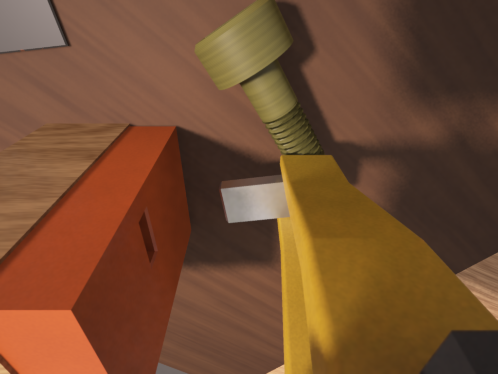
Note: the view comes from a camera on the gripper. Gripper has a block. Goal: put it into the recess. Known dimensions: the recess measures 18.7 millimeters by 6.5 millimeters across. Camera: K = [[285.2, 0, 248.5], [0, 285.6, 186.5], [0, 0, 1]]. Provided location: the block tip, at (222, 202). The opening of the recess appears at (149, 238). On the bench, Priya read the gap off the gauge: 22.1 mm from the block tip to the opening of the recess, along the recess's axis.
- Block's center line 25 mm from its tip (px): (284, 196)
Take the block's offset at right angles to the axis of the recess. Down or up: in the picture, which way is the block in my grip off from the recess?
up
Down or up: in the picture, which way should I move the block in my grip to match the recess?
down
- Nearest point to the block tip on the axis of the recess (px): (216, 238)
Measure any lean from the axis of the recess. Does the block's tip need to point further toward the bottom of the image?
No
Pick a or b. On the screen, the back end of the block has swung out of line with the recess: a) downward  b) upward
b
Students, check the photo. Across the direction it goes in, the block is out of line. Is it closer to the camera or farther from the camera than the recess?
Farther
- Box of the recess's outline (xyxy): [140, 209, 156, 265]
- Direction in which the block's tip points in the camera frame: [-0.99, 0.11, 0.07]
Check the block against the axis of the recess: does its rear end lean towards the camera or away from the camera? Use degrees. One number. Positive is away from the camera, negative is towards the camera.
-5
